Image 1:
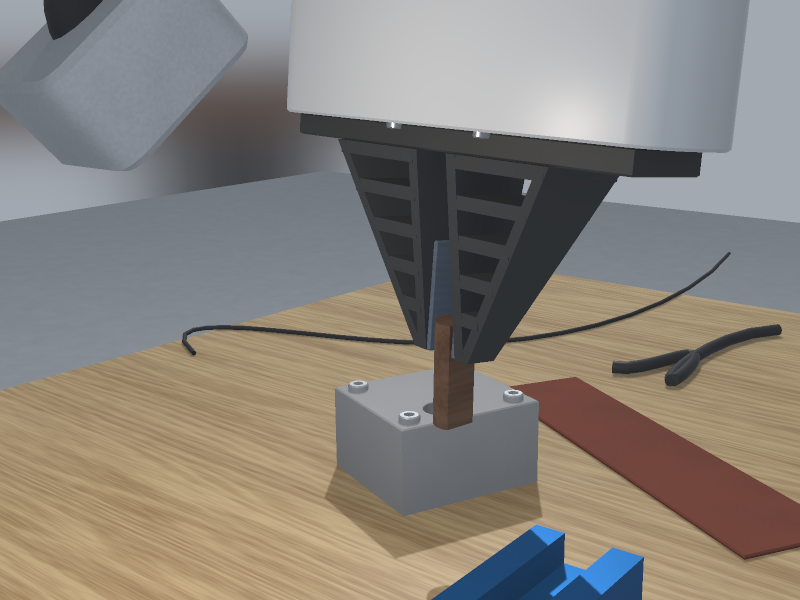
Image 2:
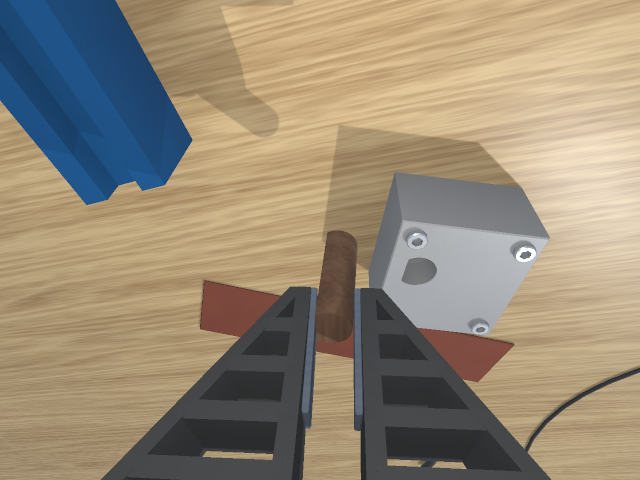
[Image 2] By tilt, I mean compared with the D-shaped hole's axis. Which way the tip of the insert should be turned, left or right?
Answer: It should be turned to the left.
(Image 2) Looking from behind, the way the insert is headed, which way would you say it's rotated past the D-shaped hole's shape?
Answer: Counterclockwise.
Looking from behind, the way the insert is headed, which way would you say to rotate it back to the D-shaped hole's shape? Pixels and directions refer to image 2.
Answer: Clockwise.
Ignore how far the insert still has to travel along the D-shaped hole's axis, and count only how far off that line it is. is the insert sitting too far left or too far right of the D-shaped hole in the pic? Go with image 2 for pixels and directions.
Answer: too far left
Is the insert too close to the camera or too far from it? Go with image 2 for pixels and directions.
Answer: Too close
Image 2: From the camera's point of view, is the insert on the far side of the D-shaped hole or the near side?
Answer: The near side
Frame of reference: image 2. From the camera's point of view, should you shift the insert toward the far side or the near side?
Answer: The far side
